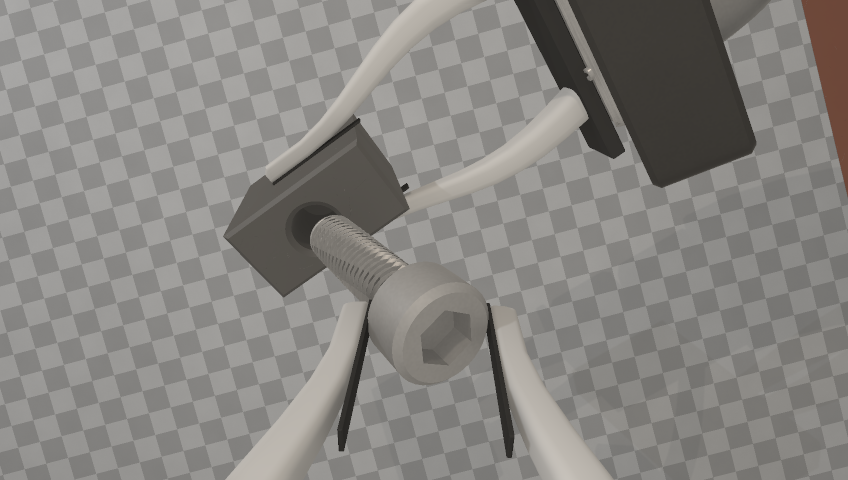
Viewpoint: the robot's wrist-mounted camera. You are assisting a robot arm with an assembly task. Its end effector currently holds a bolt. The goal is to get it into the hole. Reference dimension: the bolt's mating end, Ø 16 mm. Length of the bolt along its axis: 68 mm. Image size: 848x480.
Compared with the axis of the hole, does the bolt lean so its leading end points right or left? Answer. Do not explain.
left
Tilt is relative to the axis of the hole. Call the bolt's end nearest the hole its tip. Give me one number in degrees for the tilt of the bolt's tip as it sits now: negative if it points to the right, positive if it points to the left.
+21°
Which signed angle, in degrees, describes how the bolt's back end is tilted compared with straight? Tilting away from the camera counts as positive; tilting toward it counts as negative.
-4°
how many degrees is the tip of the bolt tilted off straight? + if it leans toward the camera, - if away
-4°
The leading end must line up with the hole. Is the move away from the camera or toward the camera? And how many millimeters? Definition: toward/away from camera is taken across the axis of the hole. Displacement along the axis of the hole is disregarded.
2.2 mm away
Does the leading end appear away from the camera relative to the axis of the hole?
no
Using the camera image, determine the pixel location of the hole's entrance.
(316, 229)
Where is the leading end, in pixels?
(332, 237)
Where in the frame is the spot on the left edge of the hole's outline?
(290, 228)
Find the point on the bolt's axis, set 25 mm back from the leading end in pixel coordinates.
(364, 265)
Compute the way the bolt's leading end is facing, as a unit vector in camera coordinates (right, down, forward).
[-0.51, -0.32, 0.80]
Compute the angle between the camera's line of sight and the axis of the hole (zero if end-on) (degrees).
22
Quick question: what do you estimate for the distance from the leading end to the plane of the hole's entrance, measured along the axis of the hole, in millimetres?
11.0
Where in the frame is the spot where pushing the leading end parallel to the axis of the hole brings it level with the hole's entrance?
(332, 224)
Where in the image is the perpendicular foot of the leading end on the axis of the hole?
(315, 242)
